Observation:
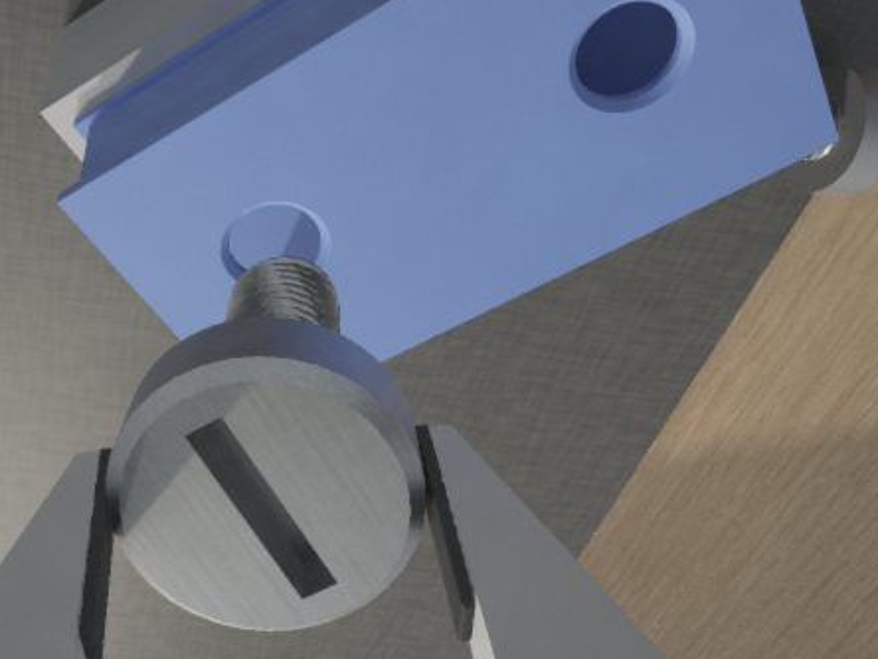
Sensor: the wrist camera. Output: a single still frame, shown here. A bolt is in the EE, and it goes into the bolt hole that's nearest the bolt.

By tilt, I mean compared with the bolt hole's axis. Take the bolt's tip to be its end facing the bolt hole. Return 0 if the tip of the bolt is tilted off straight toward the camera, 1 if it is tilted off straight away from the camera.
1

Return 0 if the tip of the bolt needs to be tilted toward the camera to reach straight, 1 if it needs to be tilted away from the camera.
0

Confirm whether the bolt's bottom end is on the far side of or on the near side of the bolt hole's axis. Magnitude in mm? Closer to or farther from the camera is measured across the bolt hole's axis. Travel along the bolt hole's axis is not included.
19.9 mm to the near side

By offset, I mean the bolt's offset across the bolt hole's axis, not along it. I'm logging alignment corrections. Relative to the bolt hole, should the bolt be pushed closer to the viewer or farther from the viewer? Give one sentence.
It should be pushed farther from the viewer.
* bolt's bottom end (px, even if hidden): (284, 306)
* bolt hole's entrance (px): (275, 248)
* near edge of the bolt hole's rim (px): (271, 209)
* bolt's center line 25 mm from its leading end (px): (278, 367)
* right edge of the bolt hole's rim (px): (322, 243)
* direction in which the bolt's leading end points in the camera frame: [0.07, -0.38, 0.92]

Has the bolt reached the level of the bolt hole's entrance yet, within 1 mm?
no
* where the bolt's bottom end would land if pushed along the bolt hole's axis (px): (269, 172)
